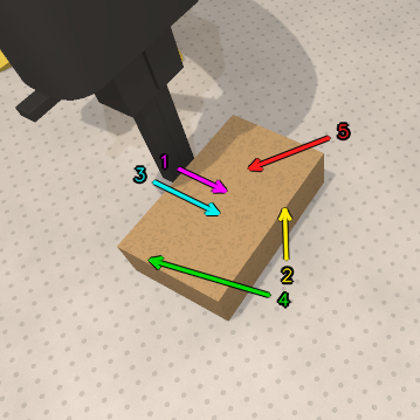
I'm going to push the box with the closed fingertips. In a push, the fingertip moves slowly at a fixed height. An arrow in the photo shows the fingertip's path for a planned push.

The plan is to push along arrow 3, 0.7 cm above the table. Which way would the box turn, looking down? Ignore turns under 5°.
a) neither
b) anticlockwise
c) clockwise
a
